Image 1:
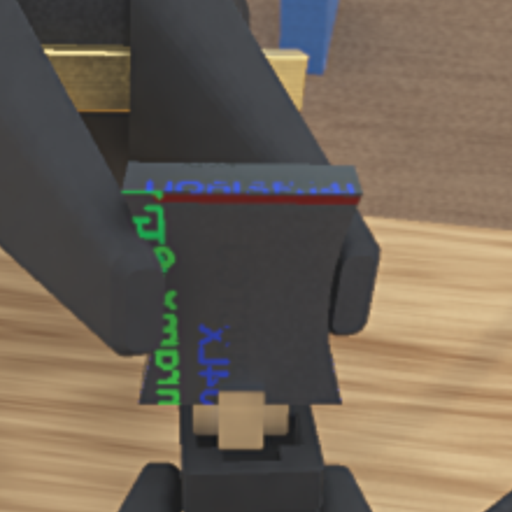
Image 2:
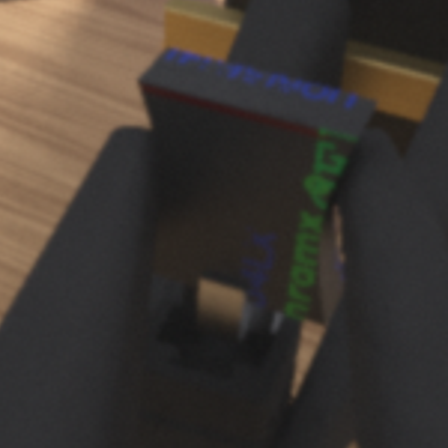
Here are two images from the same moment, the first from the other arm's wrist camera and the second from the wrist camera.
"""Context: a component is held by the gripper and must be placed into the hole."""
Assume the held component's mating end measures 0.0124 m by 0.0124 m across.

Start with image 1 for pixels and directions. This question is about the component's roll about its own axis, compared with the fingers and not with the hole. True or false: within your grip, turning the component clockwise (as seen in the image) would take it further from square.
True
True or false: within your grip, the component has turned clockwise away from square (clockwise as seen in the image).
True
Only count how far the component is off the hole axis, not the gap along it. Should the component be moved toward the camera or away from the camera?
away from the camera
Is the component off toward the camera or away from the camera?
toward the camera
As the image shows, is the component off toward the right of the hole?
No
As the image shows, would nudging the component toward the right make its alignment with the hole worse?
No
